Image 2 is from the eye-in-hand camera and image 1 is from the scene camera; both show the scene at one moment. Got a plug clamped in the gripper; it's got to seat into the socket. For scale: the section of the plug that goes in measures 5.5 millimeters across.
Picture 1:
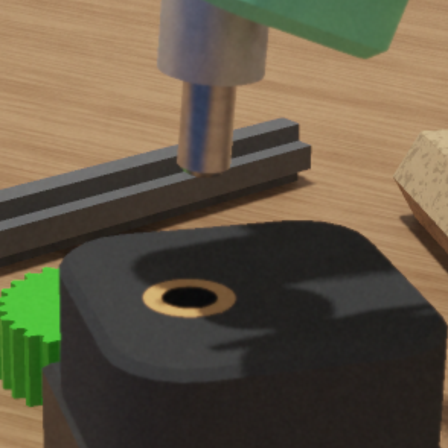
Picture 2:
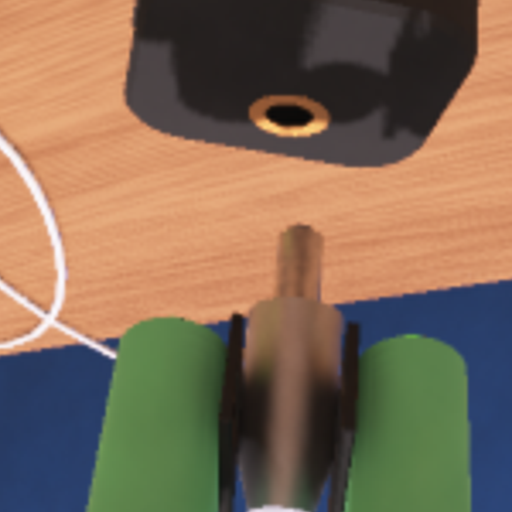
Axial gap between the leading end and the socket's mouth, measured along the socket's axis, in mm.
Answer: 16 mm

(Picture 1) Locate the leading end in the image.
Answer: [203, 171]

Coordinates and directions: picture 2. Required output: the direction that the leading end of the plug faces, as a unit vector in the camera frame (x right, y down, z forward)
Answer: [0.09, -0.94, 0.33]

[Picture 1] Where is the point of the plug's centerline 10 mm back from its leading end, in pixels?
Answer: [210, 79]

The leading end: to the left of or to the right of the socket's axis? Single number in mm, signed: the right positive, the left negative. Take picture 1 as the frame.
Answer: 1

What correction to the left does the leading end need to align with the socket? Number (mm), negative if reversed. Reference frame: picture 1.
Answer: 1

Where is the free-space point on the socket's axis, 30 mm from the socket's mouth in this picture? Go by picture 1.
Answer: [192, 29]

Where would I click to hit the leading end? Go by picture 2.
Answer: [301, 231]

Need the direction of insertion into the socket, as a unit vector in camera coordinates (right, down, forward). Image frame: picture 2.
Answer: [0.11, -0.95, 0.28]

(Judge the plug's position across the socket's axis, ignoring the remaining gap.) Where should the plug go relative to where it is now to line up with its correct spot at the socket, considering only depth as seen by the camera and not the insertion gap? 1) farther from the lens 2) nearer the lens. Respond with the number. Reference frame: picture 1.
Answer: 1

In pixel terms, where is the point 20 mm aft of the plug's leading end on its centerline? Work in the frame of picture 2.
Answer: [290, 390]

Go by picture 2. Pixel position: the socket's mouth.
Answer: [289, 115]

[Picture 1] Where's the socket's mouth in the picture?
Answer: [189, 297]

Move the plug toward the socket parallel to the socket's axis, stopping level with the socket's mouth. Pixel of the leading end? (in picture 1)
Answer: [201, 307]

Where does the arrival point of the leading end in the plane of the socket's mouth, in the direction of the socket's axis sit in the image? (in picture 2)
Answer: [311, 117]

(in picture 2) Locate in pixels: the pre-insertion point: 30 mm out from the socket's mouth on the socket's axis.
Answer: [265, 344]
